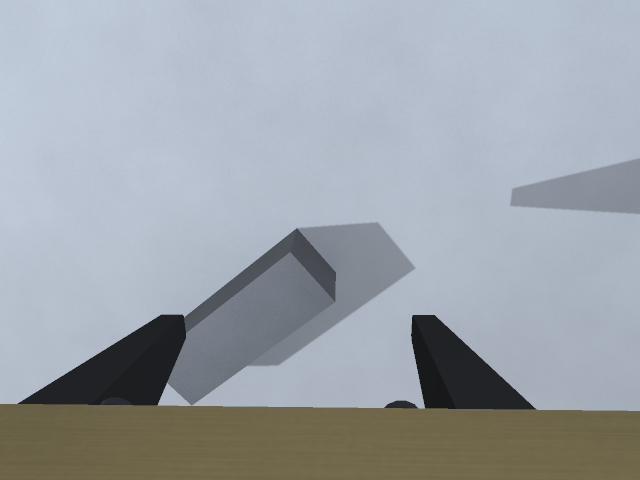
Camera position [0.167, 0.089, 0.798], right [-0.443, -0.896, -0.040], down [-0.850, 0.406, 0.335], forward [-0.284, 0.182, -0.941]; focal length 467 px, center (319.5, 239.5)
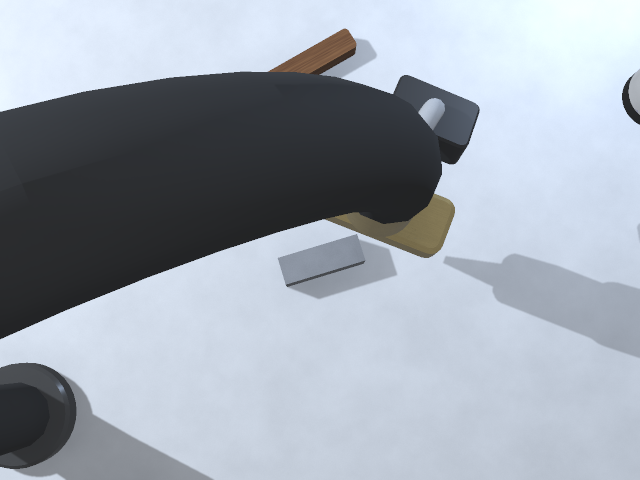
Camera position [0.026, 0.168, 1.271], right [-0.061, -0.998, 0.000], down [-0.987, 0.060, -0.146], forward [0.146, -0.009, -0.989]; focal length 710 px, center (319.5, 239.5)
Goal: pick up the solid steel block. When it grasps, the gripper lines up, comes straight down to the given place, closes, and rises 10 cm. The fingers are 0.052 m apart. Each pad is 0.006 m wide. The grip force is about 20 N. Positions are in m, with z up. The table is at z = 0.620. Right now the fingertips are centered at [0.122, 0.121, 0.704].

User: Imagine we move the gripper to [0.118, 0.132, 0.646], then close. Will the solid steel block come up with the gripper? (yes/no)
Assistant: no

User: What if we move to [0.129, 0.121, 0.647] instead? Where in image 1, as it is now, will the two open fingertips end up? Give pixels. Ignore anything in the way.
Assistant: [226, 226] and [379, 225]

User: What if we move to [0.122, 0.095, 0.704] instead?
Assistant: [284, 281] and [524, 281]

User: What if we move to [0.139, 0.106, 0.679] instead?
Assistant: [227, 207] and [425, 206]

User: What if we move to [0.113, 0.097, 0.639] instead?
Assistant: [312, 228] and [459, 227]

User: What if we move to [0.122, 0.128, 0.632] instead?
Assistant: [228, 235] and [366, 235]

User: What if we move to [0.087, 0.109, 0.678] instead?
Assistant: [305, 361] and [481, 362]

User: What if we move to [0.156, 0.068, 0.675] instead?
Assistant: [329, 78] and [543, 73]

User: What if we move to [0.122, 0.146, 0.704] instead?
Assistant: [96, 364] and [312, 365]
